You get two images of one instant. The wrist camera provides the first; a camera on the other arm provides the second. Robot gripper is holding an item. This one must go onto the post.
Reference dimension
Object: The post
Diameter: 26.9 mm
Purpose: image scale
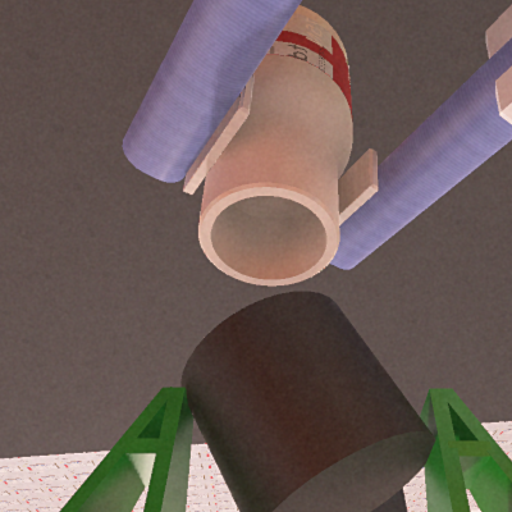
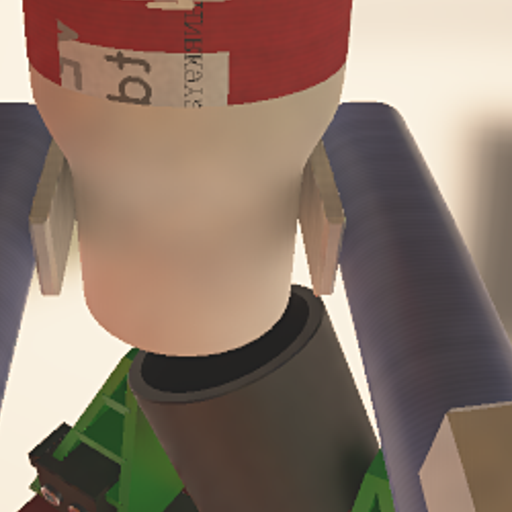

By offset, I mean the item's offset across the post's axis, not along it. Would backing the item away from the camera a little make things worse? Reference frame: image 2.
Yes

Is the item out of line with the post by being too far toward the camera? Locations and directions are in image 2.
No

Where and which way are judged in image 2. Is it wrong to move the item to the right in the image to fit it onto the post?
Yes

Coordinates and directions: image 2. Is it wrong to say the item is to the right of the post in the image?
No

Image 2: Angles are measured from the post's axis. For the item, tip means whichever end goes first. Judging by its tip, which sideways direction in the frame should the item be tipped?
Right

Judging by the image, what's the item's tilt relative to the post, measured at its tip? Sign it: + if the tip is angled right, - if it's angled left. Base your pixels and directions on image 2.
-23.7°

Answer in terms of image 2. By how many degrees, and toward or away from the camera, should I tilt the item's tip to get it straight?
16.5 degrees, toward the camera.
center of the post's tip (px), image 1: (269, 241)
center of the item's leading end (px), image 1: (264, 356)
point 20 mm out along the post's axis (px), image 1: (264, 325)
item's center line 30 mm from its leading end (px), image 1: (345, 491)
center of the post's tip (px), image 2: (186, 286)
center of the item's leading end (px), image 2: (223, 337)
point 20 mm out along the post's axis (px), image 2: (186, 387)
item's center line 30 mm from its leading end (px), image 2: (287, 472)
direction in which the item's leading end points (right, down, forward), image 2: [-0.39, -0.91, -0.12]
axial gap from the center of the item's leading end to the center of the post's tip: 19 mm
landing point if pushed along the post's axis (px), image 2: (227, 242)
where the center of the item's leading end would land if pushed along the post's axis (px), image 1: (268, 280)

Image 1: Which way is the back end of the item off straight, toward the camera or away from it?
Toward the camera, by 3.0°.

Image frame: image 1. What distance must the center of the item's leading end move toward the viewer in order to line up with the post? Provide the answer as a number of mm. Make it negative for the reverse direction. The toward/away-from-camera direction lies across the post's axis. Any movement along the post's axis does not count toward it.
11

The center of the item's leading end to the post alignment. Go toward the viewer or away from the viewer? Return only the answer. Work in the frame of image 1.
toward
